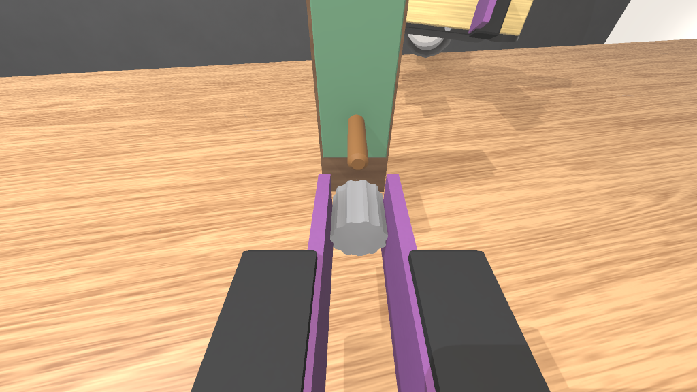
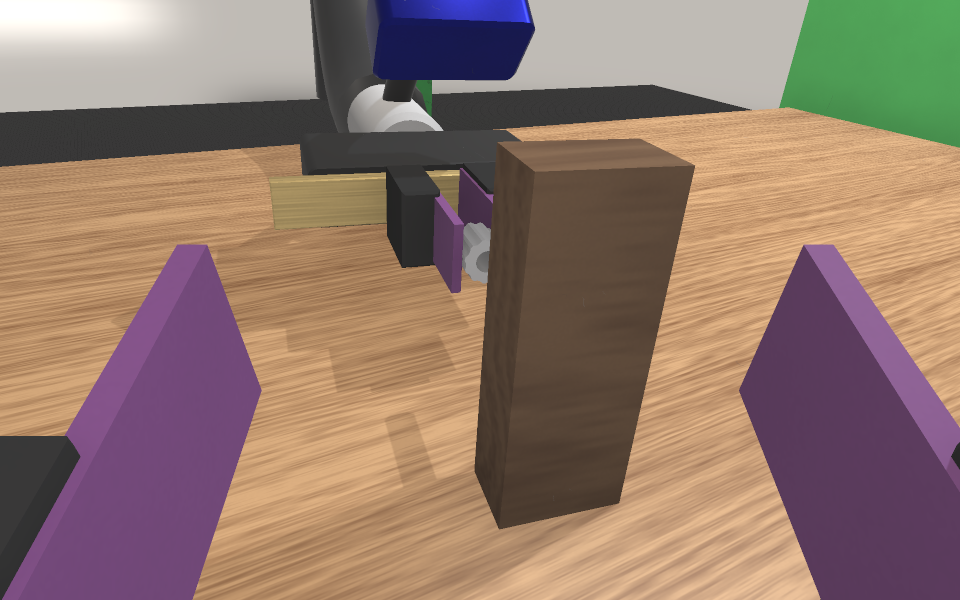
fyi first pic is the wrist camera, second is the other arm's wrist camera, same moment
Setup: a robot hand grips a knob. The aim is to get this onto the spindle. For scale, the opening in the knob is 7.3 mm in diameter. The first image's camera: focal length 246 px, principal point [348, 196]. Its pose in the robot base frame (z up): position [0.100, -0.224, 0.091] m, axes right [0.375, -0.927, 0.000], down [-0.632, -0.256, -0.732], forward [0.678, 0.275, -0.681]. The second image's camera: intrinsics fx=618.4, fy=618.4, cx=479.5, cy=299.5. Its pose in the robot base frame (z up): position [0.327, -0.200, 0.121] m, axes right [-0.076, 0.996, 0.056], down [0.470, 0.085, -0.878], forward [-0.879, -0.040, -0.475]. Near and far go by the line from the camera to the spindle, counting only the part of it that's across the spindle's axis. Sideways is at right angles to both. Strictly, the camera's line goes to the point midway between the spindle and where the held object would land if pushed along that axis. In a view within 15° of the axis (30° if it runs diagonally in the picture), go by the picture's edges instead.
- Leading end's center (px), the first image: [357, 198]
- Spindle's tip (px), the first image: [358, 164]
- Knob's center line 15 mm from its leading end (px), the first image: [359, 238]
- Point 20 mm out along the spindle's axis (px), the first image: [360, 208]
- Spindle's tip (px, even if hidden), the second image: [499, 266]
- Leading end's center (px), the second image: [487, 261]
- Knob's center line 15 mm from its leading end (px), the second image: [473, 243]
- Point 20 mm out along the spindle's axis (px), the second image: [479, 239]
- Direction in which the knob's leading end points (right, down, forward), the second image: [0.30, 0.46, -0.84]
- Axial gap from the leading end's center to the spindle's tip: 12 mm
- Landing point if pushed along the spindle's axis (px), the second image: [499, 278]
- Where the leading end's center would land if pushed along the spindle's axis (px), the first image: [356, 174]
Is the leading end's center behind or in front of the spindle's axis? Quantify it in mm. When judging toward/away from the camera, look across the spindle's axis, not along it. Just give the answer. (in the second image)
Behind, 3 mm
